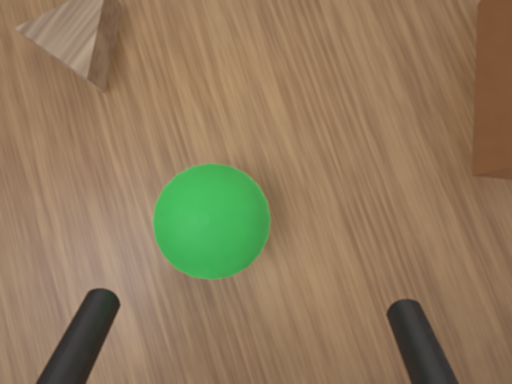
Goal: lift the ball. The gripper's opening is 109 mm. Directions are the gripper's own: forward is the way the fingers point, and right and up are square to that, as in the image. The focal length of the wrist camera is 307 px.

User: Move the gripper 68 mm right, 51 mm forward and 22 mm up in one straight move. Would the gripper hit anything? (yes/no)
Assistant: yes
